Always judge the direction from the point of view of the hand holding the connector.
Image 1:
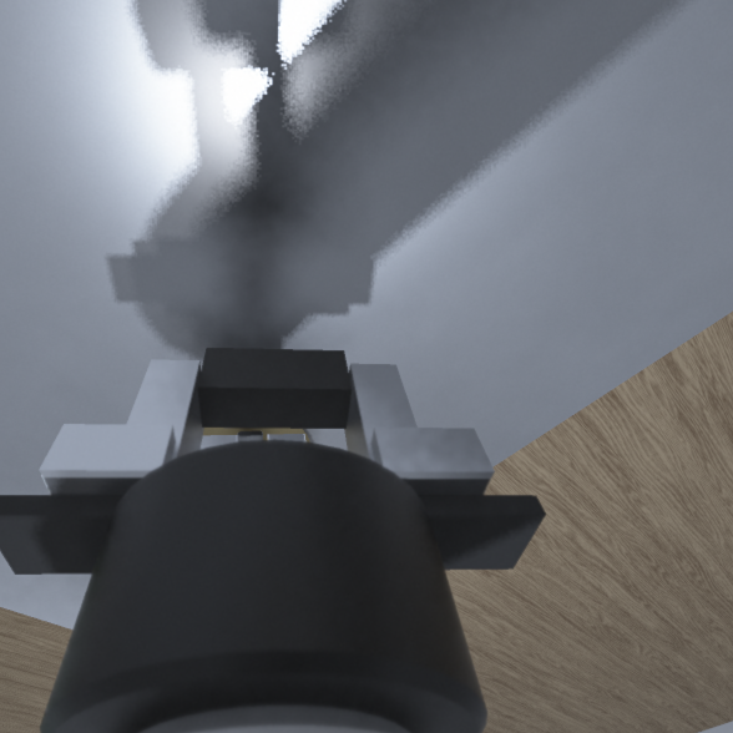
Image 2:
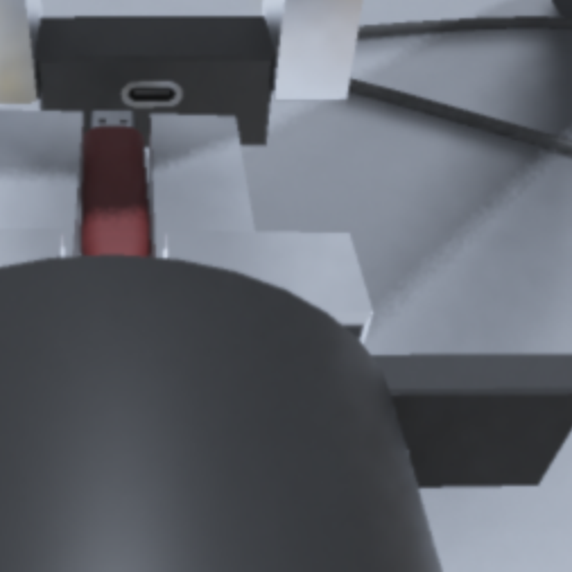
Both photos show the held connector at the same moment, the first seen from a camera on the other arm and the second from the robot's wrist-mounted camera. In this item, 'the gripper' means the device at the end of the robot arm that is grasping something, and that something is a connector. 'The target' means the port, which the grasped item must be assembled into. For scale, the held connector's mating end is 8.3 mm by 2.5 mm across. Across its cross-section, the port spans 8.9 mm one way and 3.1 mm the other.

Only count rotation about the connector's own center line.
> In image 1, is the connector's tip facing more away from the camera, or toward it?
Toward
